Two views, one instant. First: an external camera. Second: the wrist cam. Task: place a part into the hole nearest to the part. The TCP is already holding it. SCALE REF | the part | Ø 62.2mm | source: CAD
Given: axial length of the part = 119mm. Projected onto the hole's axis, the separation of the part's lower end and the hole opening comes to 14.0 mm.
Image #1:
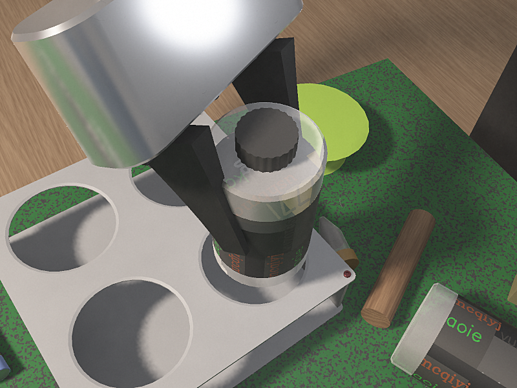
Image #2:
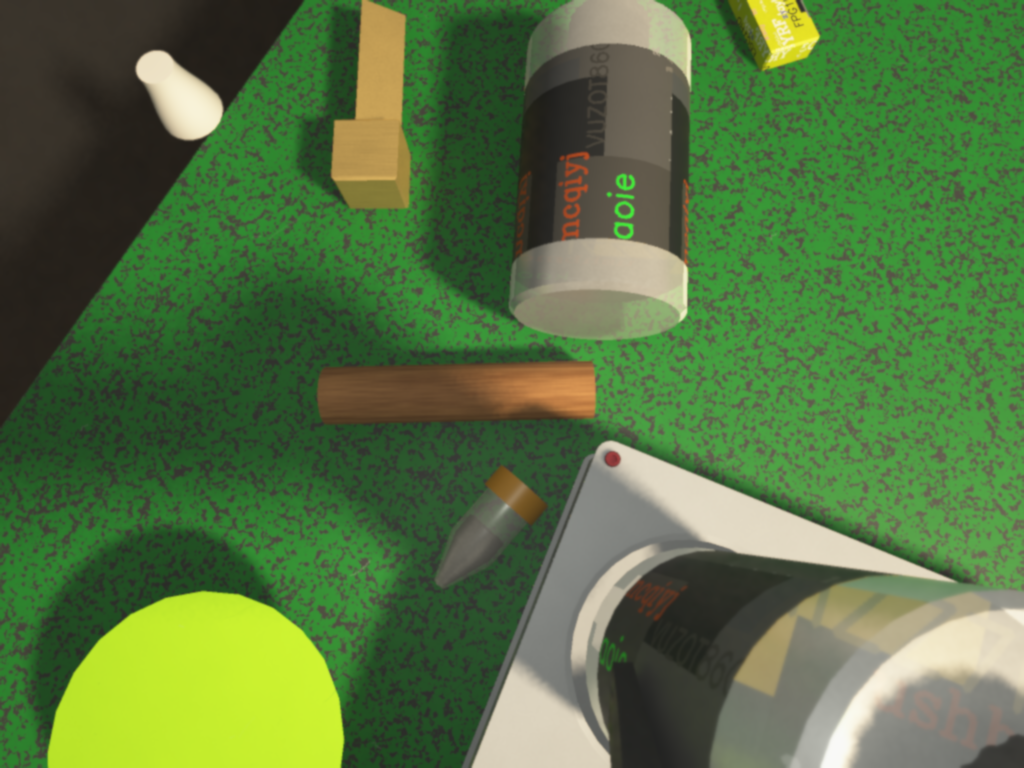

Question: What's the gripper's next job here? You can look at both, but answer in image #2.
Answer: Tilt the part's tail end 6° left, pivoting on its leading end. Then slide it straight in.
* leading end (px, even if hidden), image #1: [260, 244]
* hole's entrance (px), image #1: [253, 256]
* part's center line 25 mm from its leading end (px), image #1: [261, 225]
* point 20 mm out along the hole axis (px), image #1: [255, 239]
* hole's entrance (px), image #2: [691, 663]
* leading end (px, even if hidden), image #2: [695, 664]
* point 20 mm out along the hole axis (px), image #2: [711, 680]
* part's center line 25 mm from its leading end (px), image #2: [735, 688]
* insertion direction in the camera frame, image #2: [0.02, 0.20, 0.98]
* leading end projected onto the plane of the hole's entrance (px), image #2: [683, 653]
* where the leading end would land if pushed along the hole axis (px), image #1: [259, 255]
